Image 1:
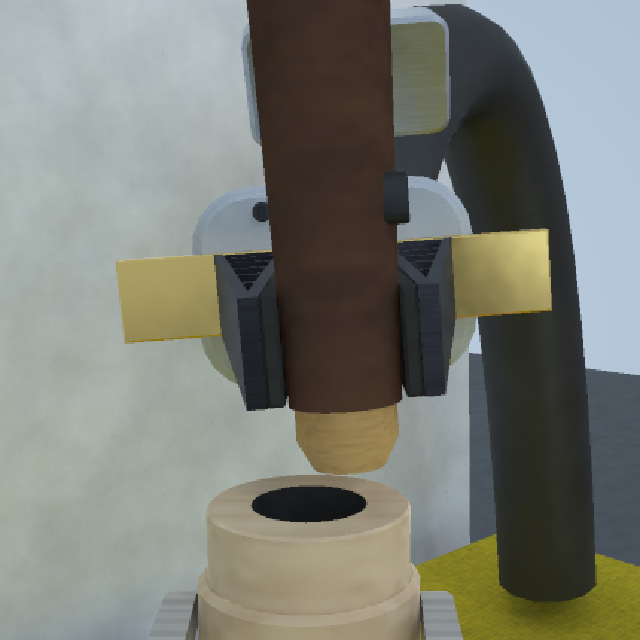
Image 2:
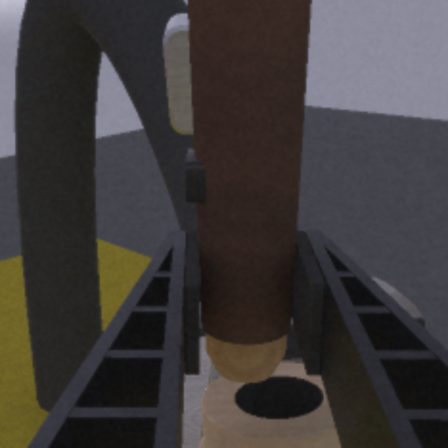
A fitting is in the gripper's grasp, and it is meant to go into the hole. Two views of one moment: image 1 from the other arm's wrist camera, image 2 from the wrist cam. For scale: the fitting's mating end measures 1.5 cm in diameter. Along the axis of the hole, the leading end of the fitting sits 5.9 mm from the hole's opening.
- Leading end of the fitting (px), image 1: [349, 465]
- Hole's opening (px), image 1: [309, 503]
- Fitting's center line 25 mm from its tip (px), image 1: [338, 294]
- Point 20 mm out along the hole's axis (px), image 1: [308, 369]
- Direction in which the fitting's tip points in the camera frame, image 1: [0.06, 0.99, 0.09]
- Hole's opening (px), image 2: [278, 396]
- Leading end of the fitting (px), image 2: [245, 369]
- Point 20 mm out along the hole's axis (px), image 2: [273, 299]
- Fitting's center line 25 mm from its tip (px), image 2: [246, 245]
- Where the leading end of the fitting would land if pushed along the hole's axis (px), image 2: [247, 396]
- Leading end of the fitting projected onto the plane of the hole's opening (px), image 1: [349, 504]
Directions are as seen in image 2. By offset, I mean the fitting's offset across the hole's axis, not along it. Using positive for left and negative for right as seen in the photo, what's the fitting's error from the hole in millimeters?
+6.0 mm
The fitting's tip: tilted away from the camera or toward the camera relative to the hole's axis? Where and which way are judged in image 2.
Away
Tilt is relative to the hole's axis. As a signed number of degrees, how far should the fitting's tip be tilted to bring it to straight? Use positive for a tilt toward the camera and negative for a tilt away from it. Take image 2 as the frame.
+2°
